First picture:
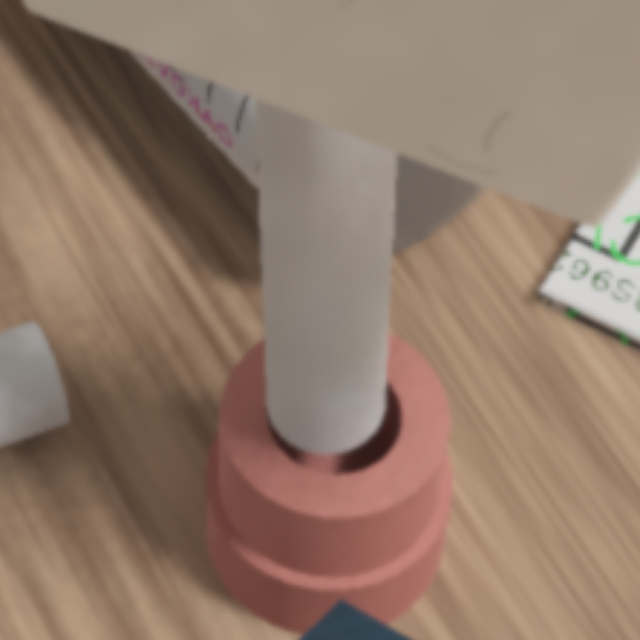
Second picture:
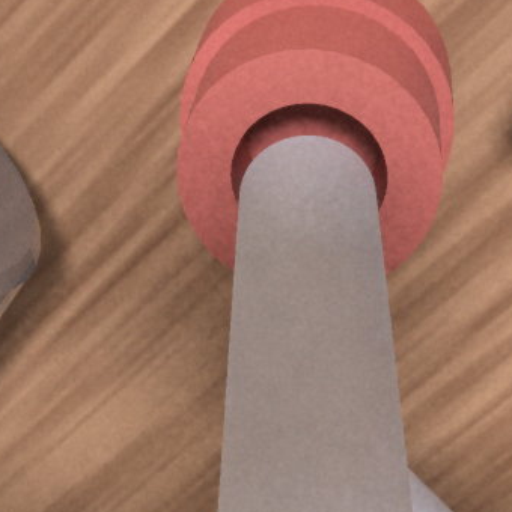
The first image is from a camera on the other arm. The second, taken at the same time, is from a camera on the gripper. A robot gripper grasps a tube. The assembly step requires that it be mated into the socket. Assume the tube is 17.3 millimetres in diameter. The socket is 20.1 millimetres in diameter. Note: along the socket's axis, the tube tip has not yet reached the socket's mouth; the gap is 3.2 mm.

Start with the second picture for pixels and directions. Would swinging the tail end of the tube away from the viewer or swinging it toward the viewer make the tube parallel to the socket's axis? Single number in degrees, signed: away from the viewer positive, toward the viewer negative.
-1

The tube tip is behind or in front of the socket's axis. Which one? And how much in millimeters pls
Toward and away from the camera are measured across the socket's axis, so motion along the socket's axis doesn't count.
1 mm behind

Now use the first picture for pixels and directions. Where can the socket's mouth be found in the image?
(334, 415)

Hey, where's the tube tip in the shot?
(325, 401)

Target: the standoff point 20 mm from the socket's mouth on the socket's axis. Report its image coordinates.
(341, 340)

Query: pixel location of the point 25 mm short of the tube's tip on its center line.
(326, 313)

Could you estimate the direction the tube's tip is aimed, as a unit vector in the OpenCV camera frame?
[0.02, 0.60, 0.80]

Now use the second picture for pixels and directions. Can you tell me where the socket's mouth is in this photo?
(309, 177)

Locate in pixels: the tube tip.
(307, 198)

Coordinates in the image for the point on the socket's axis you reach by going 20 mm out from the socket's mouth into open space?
(299, 246)

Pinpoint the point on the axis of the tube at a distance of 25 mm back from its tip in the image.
(309, 295)

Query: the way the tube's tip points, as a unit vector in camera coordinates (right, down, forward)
[-0.01, -0.52, 0.86]

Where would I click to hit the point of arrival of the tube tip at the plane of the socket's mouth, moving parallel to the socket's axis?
(309, 188)

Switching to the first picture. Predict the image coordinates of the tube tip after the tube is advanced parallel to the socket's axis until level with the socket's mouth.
(325, 412)

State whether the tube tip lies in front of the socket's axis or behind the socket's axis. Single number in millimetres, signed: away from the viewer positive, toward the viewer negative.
0

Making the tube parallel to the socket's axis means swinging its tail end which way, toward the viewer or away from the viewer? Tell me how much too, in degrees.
3° away

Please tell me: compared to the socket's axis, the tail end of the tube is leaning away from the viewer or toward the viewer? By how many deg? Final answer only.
3° toward
